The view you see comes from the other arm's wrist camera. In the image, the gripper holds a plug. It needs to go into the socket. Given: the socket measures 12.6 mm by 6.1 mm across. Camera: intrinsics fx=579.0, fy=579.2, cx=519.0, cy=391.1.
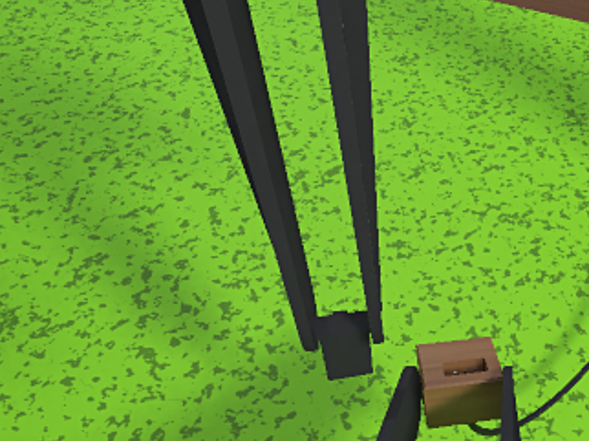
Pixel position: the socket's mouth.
(464, 366)
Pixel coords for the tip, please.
(349, 369)
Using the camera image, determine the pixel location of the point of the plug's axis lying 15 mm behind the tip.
(344, 337)
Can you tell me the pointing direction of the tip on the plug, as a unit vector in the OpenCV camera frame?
[-0.17, 0.51, 0.84]
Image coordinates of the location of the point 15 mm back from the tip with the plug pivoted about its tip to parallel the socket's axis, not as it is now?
(340, 324)
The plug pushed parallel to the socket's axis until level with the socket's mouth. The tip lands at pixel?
(350, 376)
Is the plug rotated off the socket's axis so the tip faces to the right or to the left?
Left
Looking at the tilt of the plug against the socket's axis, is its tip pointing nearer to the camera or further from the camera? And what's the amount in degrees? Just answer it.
17.9° further
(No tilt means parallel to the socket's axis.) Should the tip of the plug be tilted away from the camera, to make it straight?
No
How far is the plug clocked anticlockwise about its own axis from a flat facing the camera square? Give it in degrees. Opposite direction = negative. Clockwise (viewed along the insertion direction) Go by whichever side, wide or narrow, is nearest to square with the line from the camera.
+2.6
